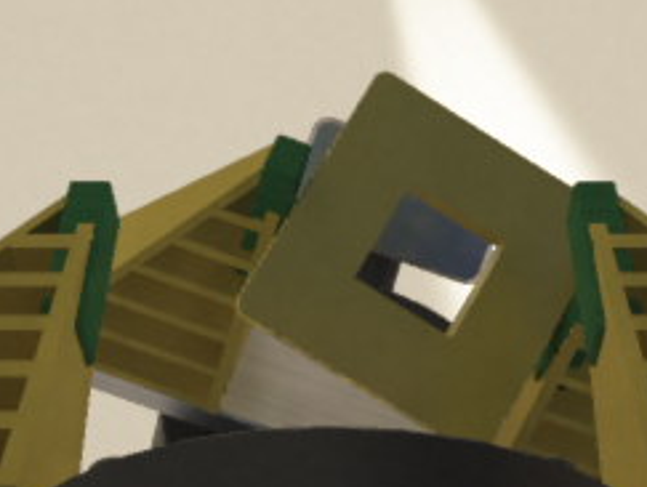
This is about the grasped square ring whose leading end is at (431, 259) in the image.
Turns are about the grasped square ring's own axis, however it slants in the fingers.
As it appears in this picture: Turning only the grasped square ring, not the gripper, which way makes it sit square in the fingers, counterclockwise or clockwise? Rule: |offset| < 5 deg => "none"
Counterclockwise
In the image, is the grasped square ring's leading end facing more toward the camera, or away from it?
Toward
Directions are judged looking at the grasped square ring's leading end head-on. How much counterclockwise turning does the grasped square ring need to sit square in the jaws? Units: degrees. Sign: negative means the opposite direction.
11
